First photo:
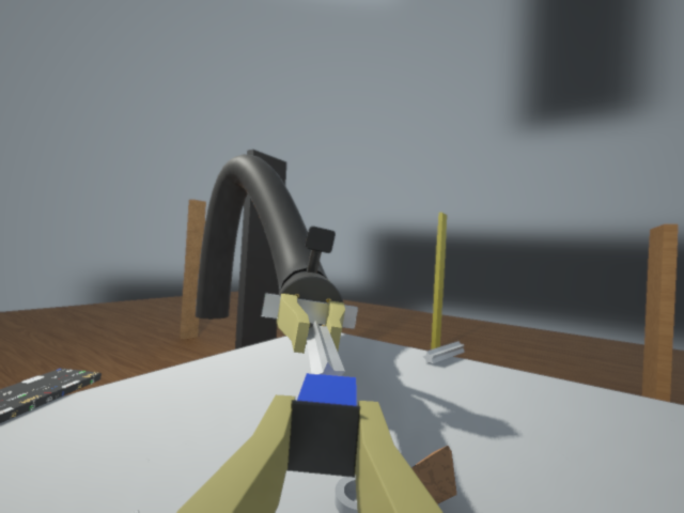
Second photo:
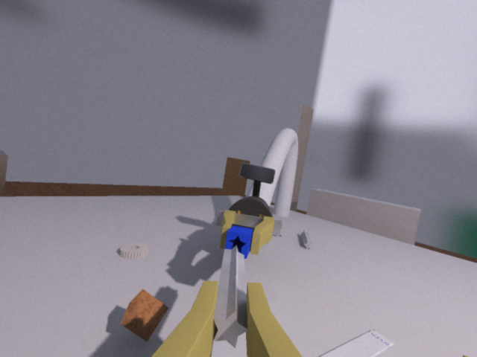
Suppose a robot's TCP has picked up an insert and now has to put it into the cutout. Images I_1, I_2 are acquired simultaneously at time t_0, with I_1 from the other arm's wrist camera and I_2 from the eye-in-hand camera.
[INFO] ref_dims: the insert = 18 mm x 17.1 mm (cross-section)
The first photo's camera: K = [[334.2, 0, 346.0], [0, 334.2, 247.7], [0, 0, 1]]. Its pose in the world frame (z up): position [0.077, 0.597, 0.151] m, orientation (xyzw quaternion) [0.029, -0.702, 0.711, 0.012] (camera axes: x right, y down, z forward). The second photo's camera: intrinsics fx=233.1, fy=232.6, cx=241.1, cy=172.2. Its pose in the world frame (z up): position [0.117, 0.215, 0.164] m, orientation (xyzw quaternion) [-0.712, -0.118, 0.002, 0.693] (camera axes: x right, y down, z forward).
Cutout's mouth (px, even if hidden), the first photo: [329, 400]
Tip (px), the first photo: [329, 379]
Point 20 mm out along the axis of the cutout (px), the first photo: [332, 382]
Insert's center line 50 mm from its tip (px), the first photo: [321, 349]
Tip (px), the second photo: [233, 255]
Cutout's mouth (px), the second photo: [236, 244]
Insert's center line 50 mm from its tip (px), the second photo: [231, 282]
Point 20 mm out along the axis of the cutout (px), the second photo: [232, 250]
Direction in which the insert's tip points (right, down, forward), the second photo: [-0.02, -0.02, 1.00]
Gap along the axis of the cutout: 26.6 mm
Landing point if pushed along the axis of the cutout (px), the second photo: [238, 246]
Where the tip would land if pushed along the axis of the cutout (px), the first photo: [324, 403]

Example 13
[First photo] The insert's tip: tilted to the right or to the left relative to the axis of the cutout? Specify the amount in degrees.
Right, 10°

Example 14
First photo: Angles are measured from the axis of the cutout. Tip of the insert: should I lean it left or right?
Left.

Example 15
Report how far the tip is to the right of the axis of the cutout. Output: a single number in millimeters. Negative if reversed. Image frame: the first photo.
-1.8

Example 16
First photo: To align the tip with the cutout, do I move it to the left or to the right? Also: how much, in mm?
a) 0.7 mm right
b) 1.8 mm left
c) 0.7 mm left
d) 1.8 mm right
d

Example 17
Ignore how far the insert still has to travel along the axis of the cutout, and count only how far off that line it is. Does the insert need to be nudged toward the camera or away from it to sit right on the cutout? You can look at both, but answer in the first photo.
Toward it

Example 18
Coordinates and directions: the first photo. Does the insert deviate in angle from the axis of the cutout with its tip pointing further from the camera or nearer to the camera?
Nearer

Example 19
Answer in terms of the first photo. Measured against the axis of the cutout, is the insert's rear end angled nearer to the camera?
No

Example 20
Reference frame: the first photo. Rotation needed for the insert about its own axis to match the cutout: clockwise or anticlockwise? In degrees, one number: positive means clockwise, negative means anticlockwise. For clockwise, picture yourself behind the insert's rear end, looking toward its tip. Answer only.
-10
